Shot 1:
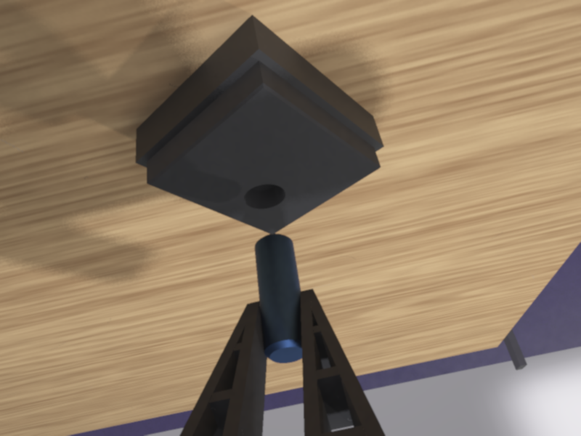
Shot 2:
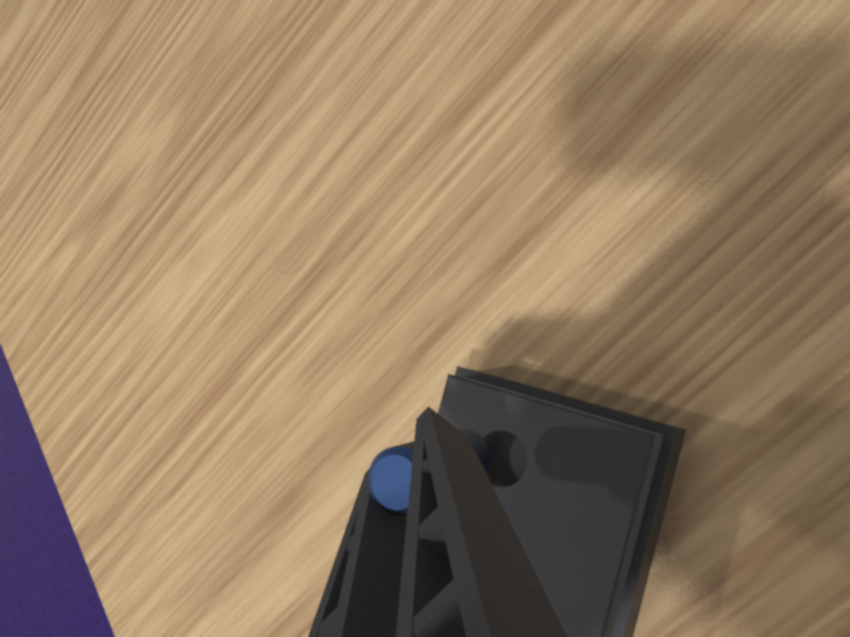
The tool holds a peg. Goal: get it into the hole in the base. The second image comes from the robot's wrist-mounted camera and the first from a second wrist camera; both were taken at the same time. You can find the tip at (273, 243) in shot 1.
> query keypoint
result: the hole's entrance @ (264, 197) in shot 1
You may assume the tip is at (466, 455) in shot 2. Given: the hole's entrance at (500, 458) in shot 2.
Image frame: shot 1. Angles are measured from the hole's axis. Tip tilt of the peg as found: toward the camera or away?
As found, the tip is tilted 9° away from the camera.

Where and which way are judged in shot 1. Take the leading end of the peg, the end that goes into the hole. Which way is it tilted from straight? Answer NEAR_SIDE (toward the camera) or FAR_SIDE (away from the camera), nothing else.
FAR_SIDE

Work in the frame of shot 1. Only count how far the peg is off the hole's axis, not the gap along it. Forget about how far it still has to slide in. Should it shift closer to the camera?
Yes

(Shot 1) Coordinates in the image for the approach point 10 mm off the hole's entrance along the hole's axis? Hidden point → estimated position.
(268, 220)

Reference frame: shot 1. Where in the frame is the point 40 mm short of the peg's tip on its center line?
(287, 354)

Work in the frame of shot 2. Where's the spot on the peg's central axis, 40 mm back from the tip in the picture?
(395, 482)

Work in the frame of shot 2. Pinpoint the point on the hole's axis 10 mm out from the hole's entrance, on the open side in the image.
(484, 459)

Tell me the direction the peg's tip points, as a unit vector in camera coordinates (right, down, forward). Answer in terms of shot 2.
[0.39, 0.06, 0.92]

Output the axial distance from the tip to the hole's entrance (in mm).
18.2 mm

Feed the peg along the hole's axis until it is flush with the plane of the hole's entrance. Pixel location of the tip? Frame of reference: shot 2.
(496, 454)

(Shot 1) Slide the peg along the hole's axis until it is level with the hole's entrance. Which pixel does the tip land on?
(266, 199)

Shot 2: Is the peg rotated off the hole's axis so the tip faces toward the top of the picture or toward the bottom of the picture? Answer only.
Up

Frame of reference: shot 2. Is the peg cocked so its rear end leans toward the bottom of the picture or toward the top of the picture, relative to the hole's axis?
Down

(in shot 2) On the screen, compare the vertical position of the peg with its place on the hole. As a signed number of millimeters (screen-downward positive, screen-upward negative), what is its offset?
-1.0 mm
